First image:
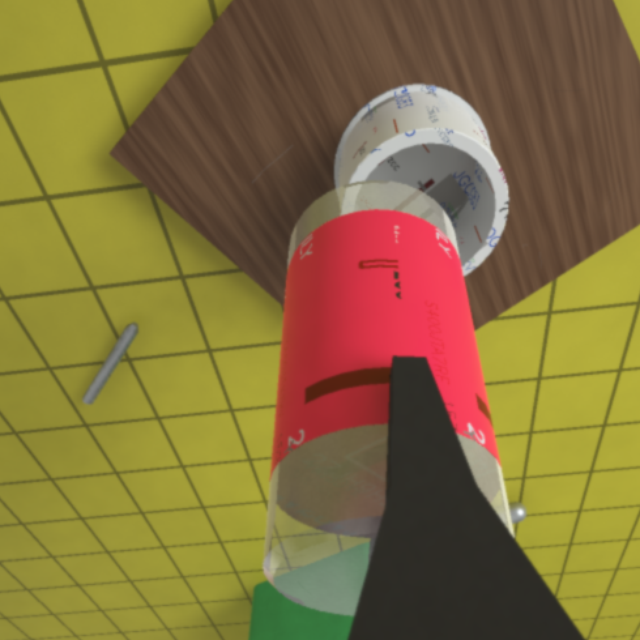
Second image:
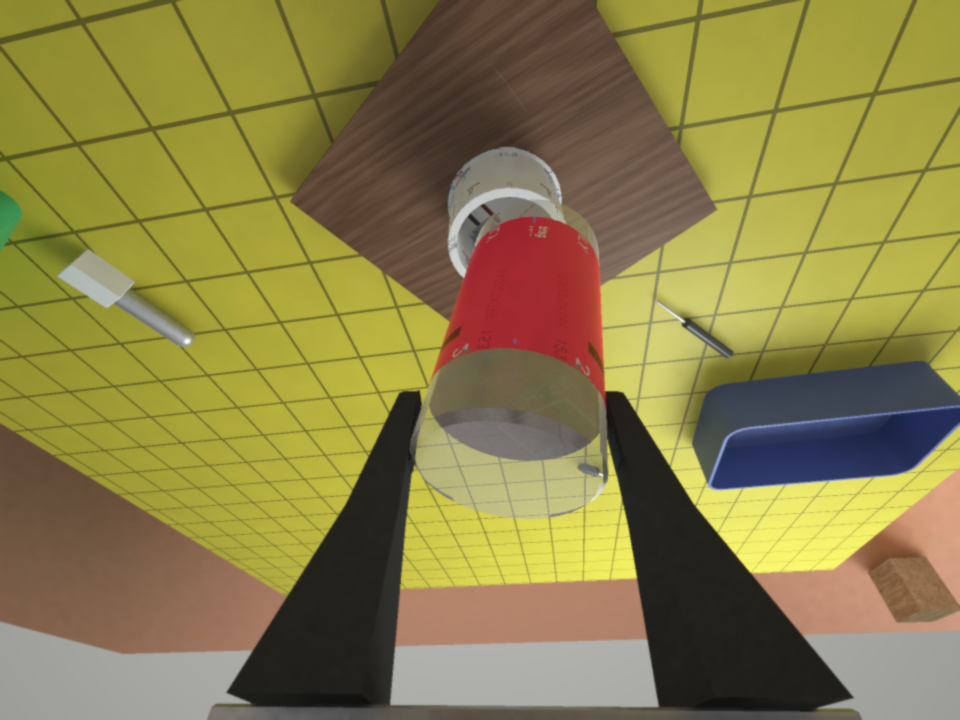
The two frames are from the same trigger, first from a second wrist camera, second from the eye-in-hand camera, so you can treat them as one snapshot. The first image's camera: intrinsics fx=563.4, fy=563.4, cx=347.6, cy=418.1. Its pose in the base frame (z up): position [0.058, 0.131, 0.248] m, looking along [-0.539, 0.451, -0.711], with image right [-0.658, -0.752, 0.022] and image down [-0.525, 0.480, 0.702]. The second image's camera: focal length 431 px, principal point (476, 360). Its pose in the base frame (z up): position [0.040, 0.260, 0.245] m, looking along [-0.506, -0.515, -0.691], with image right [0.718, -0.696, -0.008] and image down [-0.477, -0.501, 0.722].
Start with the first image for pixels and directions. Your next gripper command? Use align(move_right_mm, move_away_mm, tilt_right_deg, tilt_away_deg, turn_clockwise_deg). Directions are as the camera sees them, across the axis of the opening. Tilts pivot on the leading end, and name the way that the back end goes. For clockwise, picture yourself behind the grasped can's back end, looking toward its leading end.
align(18.2, 14.1, 3, -9, 0)
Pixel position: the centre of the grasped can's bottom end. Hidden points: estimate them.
(372, 252)
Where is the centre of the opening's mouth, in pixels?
(423, 218)
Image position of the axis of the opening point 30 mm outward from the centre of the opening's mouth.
(434, 260)
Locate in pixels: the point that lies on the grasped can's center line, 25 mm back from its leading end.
(375, 312)
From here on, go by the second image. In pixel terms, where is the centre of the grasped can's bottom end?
(535, 255)
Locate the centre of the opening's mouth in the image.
(507, 245)
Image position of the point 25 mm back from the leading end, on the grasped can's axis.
(530, 293)
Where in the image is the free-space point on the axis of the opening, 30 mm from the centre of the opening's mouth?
(510, 281)
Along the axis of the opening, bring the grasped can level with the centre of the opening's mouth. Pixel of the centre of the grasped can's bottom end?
(527, 205)
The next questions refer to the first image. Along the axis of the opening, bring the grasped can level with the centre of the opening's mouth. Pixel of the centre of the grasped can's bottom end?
(365, 192)
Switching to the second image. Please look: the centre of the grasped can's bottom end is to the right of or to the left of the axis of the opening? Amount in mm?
11.8 mm right
